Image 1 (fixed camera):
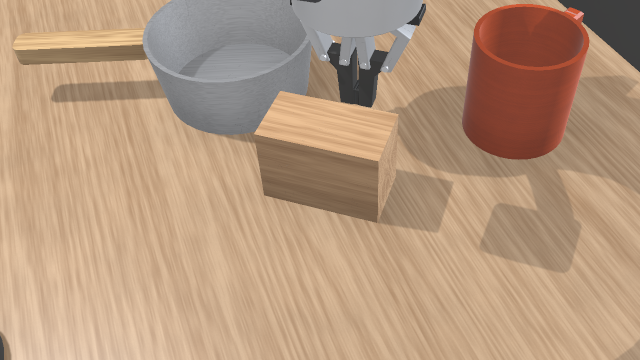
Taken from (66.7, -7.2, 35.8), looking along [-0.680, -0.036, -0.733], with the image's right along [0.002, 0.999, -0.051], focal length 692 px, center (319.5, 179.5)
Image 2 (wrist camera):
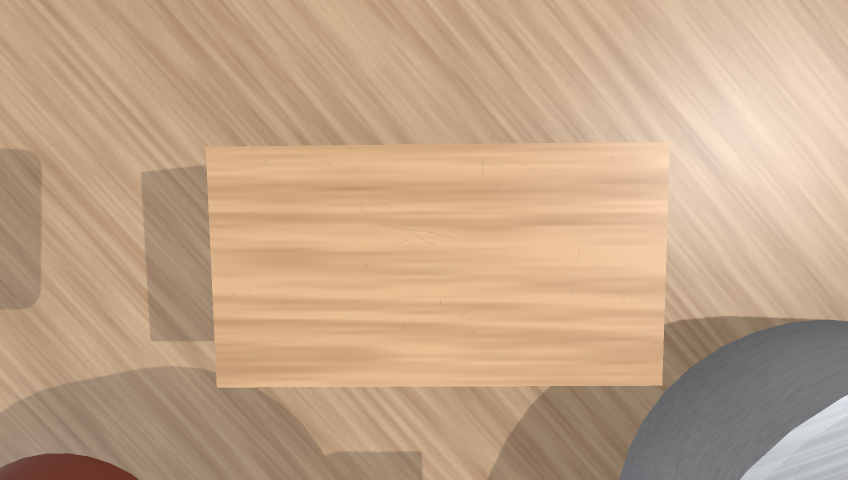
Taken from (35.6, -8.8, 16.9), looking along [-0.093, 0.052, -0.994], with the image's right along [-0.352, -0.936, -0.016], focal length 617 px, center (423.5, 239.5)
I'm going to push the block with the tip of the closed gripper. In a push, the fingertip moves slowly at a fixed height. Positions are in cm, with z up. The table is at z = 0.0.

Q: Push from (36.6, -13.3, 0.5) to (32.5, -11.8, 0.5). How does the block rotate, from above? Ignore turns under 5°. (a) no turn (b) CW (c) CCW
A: b
